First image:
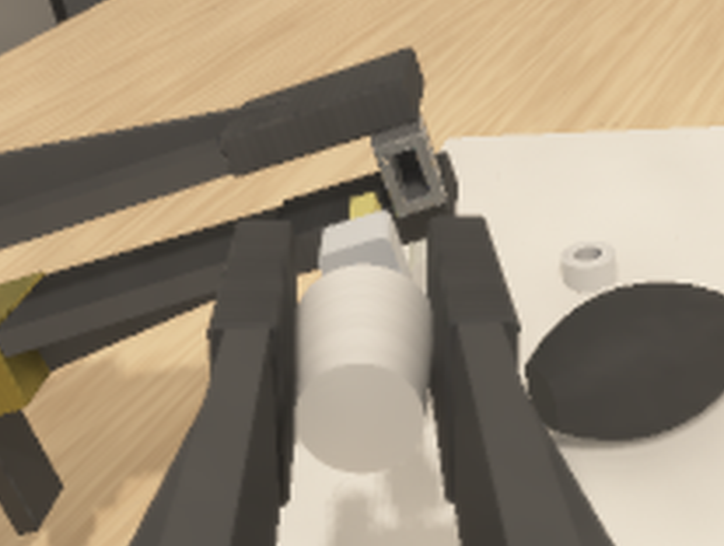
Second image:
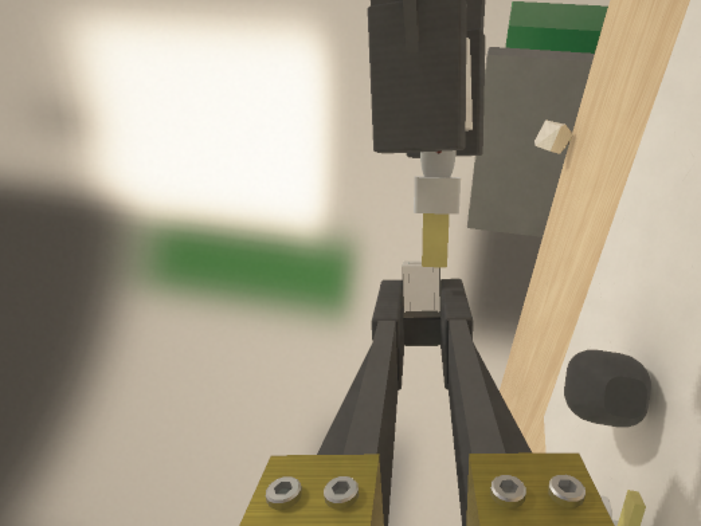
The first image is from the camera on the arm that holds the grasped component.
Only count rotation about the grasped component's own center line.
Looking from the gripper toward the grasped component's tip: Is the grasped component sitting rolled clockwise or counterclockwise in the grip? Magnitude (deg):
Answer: counterclockwise, 18°
